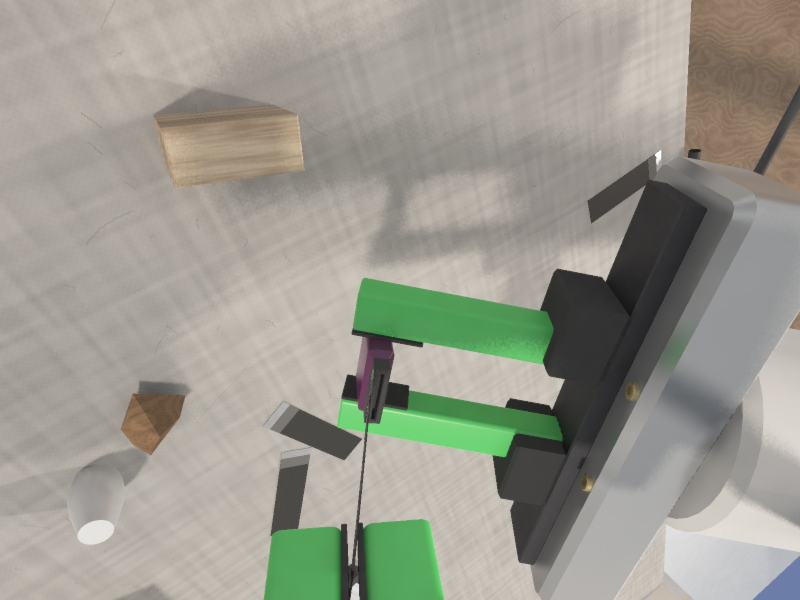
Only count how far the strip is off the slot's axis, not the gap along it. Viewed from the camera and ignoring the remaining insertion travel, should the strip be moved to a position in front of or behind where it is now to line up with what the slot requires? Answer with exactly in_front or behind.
behind

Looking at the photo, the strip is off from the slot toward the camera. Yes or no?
Yes

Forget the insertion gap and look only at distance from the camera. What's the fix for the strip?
Move it away from the camera.

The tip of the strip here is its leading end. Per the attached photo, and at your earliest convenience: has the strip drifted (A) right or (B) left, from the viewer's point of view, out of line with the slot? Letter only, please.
B

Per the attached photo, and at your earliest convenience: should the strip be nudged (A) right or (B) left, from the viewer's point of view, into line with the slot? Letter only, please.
A

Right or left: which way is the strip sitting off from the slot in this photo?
left

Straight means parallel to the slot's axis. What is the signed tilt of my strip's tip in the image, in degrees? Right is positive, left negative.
7°

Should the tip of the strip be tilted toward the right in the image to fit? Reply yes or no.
no

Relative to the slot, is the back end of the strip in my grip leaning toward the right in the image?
No

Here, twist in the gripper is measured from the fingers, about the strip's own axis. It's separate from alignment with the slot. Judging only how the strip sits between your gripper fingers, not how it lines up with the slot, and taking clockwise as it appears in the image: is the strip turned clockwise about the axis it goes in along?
Yes

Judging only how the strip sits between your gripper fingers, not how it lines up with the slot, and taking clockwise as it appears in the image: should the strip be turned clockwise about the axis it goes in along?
No

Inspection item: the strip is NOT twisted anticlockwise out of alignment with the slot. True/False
False

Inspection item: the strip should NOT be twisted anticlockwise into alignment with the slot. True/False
True

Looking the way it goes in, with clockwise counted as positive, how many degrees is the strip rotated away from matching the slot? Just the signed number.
-3
